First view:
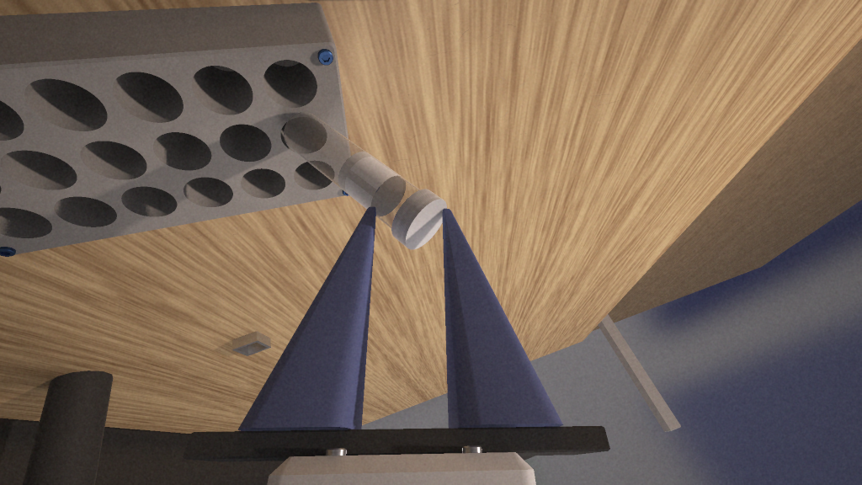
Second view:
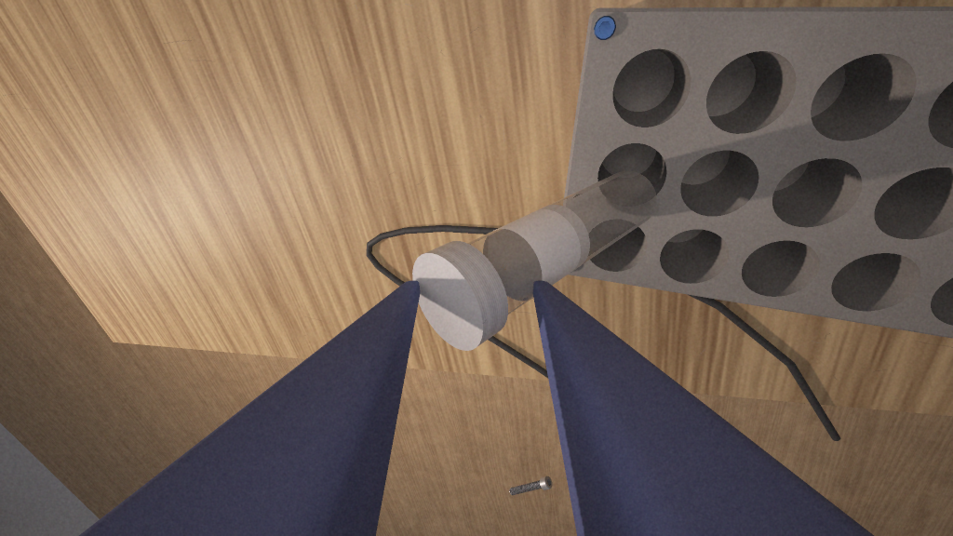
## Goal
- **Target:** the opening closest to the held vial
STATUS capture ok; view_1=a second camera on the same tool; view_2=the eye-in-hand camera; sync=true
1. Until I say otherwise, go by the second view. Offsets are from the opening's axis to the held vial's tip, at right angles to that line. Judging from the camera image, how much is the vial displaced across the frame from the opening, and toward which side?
2 mm toward the left
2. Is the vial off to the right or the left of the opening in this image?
The left
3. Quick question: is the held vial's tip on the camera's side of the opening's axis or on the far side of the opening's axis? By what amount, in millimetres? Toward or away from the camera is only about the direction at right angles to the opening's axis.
7 mm to the far side
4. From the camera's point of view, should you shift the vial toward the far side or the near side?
The near side
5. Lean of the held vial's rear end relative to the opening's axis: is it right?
No
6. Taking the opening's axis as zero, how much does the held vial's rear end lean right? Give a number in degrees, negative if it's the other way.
-28
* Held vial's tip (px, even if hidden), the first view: [301, 130]
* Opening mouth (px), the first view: [304, 136]
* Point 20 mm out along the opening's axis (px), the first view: [309, 160]
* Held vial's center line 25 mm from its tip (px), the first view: [331, 153]
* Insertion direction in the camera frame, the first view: [-0.32, -0.79, 0.53]
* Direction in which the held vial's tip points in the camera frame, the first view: [-0.73, -0.56, 0.39]
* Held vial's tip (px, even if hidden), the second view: [629, 198]
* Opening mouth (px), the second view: [631, 176]
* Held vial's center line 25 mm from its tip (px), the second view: [593, 219]
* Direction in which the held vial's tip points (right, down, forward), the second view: [0.71, -0.38, 0.59]
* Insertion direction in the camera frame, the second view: [0.30, -0.47, 0.83]
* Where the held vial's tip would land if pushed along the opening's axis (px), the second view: [628, 194]
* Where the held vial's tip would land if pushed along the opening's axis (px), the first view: [300, 125]
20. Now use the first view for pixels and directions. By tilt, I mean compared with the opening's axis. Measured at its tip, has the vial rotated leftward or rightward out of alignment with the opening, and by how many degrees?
Leftward, 28°
